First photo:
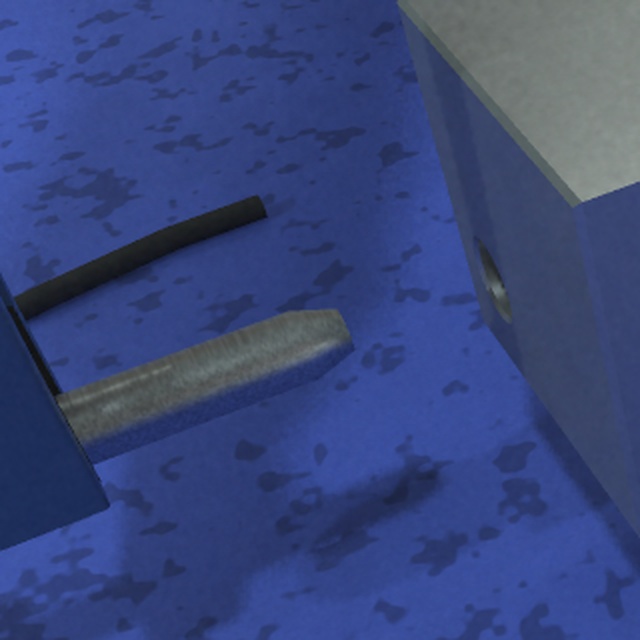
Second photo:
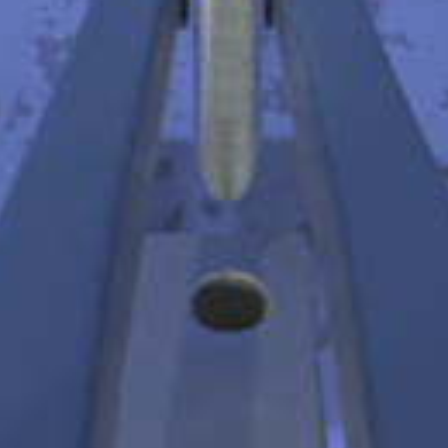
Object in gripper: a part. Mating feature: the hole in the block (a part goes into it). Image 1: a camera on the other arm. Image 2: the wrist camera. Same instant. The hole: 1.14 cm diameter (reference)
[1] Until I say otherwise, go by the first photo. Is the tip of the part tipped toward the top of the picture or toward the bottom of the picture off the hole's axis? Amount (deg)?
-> 0°
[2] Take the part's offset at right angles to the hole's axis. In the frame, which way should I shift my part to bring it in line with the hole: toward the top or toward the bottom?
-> bottom
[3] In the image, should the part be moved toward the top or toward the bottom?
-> Bottom
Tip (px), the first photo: [345, 329]
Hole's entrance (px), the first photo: [492, 280]
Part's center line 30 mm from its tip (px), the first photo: [117, 414]
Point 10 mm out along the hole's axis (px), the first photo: [423, 306]
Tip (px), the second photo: [227, 186]
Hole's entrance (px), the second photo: [229, 301]
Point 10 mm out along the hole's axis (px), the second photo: [228, 245]
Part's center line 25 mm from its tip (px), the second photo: [226, 33]
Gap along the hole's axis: 20.8 mm
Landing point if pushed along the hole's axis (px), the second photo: [228, 305]
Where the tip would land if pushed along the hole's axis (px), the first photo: [491, 275]
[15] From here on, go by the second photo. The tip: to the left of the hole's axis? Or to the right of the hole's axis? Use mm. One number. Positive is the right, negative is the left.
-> 0.0
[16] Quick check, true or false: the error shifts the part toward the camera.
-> True
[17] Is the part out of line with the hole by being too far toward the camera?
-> Yes
